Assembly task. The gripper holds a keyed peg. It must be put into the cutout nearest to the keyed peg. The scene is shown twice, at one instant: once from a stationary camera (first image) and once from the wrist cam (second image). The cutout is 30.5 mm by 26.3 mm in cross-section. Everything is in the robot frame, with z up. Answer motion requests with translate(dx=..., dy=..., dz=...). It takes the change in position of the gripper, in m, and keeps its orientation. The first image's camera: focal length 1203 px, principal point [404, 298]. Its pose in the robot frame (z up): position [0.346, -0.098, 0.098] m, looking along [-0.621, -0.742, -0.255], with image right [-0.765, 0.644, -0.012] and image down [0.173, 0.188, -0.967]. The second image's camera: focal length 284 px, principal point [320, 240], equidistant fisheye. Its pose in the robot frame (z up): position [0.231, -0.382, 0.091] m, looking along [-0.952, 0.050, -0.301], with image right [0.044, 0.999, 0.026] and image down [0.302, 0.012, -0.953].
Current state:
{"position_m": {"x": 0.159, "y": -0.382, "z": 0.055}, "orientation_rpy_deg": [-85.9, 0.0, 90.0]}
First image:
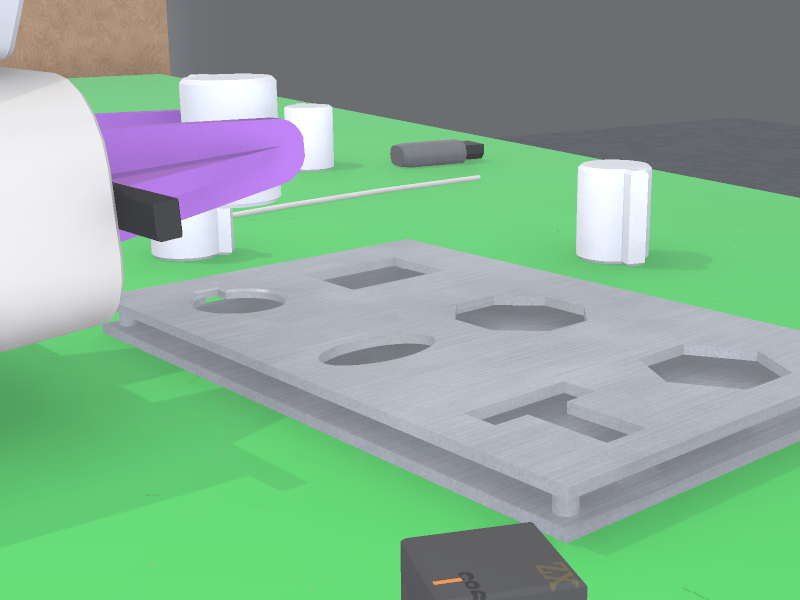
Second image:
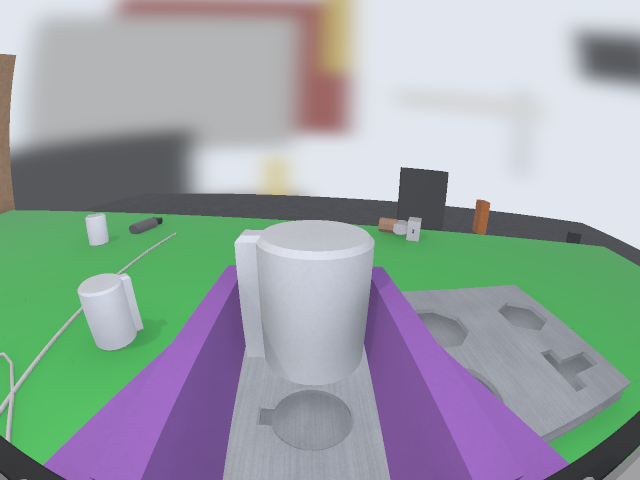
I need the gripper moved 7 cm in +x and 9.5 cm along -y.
translate(dx=0.070, dy=-0.095, dz=0.000)
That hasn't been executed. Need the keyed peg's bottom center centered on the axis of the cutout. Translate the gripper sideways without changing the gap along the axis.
translate(dx=0.000, dy=0.000, dz=0.000)
